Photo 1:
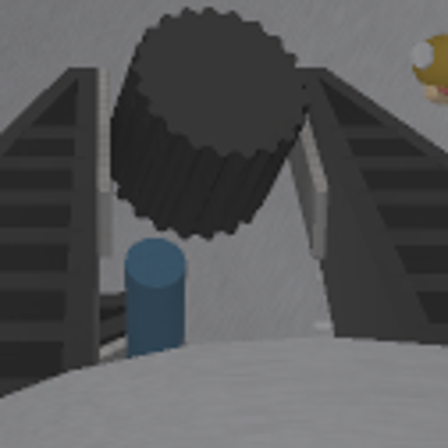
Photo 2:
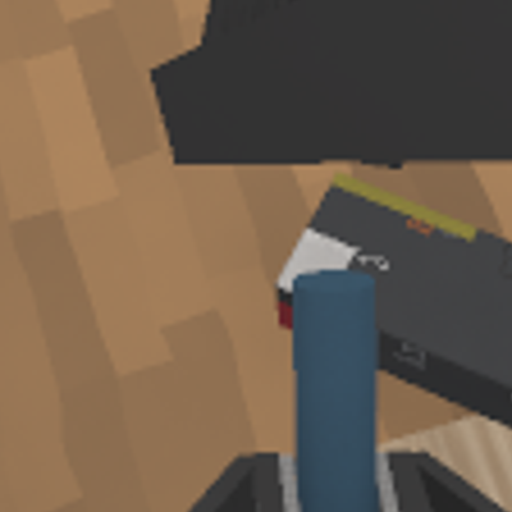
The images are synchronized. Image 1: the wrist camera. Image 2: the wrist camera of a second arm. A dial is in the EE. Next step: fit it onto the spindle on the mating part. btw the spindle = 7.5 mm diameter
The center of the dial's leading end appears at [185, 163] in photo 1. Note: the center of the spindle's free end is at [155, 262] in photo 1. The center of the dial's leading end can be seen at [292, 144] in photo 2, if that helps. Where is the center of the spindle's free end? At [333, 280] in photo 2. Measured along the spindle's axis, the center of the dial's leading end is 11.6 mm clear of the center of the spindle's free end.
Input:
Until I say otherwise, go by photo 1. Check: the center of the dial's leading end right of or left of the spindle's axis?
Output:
right
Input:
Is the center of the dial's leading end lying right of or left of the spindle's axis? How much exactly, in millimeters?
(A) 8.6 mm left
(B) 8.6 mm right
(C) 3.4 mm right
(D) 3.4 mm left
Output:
C
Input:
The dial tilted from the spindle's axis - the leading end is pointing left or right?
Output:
left
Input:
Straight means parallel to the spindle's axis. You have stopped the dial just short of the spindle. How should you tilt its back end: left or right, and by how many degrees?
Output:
Left, 13°
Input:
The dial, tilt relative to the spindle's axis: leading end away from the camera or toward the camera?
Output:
away
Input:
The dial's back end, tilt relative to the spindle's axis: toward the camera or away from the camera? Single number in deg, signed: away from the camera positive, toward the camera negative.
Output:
-9
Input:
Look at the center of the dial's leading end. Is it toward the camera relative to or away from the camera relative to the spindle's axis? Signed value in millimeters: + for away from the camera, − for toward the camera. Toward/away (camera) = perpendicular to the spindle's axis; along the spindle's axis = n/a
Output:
5.5
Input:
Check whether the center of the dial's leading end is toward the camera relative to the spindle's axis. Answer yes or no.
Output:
no
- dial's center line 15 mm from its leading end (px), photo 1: [216, 90]
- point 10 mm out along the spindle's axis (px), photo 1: [156, 206]
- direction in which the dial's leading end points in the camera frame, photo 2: [-0.21, 0.98, 0.02]
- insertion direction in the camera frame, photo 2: [0.03, 0.99, 0.14]
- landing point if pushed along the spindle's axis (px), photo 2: [294, 265]
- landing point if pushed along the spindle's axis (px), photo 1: [183, 228]
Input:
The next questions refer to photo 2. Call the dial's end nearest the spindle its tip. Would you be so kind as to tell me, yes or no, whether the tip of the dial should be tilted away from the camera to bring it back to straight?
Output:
Yes
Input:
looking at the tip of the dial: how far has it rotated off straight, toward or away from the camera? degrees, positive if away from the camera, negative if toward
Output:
-8°
